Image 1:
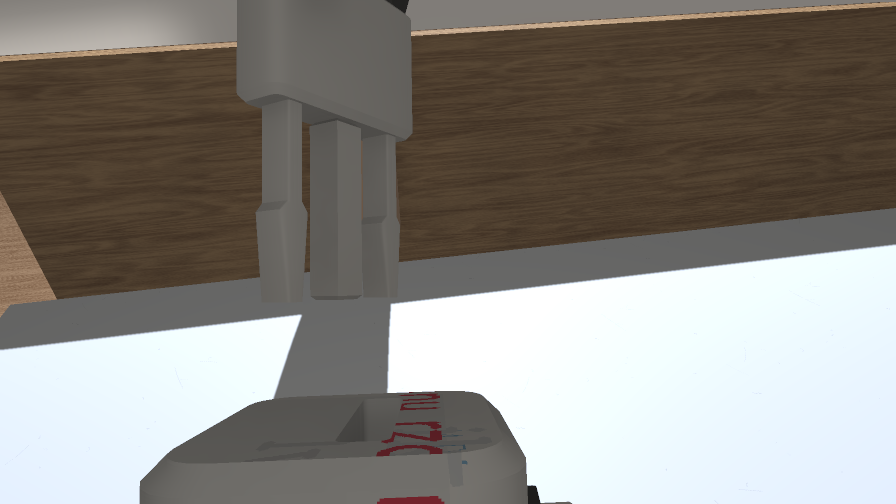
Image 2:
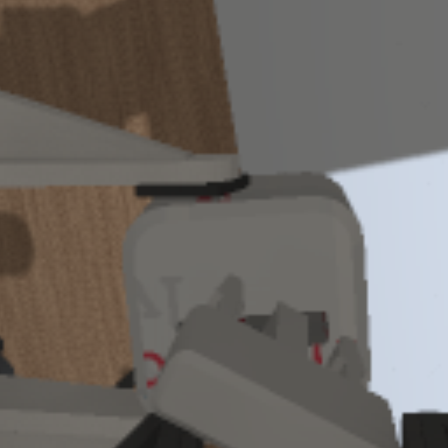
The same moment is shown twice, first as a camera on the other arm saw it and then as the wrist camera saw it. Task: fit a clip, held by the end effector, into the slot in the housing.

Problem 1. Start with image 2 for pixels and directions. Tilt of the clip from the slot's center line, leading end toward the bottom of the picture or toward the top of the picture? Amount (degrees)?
Up, 1.1 degrees
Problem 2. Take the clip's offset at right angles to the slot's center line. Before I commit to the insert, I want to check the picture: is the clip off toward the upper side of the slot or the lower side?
It's off toward the upper side in the picture.
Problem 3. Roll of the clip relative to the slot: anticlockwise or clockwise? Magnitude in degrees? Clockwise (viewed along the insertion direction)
Clockwise, 32.9 degrees
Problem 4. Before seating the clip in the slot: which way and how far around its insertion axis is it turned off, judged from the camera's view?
clockwise 32.9°
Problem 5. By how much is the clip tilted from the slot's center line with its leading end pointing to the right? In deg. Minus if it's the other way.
1.4
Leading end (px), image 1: (336, 299)
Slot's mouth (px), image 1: (374, 416)
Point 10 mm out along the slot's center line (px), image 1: (372, 329)
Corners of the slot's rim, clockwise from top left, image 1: (364, 399), (403, 397), (390, 440), (333, 442)
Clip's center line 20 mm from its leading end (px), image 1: (335, 145)
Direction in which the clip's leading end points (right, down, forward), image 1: [0.02, 1.00, -0.06]
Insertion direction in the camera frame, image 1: [0.03, 1.00, -0.08]
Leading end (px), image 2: (285, 321)
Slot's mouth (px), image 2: (253, 332)
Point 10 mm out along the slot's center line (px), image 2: (251, 351)
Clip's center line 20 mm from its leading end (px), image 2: (282, 369)
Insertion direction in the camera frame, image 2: [-0.03, -0.23, 0.97]
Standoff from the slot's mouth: 13.8 mm
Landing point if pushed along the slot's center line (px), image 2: (284, 297)
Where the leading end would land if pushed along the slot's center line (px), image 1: (338, 409)
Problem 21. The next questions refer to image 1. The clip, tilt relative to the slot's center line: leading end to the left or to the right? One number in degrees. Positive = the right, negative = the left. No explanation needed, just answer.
-0.7
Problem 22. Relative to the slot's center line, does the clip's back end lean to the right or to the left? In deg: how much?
Right, 0.7 degrees
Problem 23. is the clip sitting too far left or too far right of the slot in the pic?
too far left
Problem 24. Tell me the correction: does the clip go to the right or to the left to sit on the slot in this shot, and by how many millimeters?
To the right, 4.3 millimeters
